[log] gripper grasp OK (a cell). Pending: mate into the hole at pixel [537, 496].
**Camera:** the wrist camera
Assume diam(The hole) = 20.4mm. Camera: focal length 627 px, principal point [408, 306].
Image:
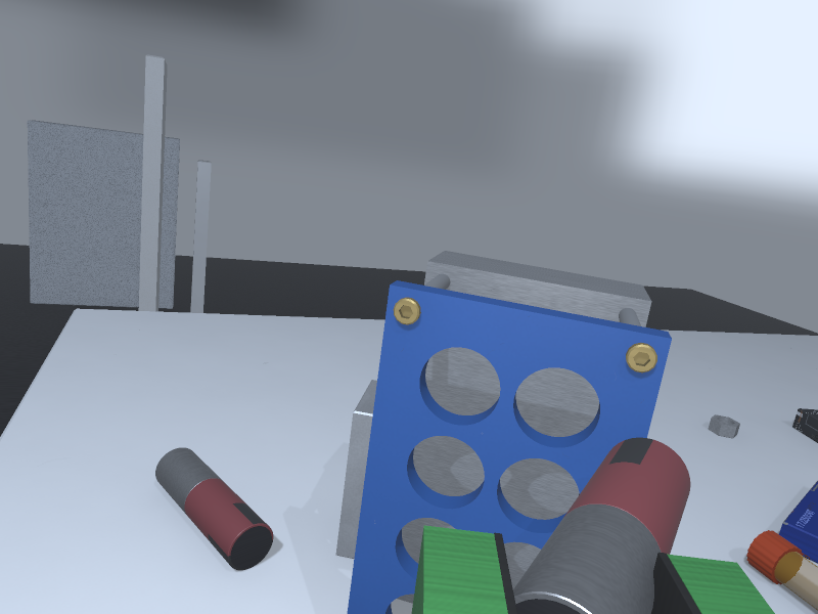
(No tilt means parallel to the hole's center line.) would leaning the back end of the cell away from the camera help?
yes
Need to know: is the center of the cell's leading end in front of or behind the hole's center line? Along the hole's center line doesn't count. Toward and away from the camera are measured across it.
in front
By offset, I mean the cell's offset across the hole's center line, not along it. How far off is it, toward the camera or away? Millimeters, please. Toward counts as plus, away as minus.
+11.4 mm
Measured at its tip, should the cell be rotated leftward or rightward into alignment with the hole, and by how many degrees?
Leftward, 15°
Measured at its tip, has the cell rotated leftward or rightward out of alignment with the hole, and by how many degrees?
Rightward, 15°
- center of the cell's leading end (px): [645, 477]
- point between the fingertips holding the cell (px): [569, 591]
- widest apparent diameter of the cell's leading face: 91 px
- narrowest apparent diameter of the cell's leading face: 75 px
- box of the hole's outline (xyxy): [497, 458, 579, 533]
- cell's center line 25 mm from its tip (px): [621, 526]
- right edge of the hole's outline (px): [579, 498]
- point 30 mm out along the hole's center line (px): [528, 568]
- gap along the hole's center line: 10.2 mm
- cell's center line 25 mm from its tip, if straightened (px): [659, 540]
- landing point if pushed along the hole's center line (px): [641, 456]
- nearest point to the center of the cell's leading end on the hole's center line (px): [535, 517]
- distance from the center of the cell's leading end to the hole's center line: 27.1 mm
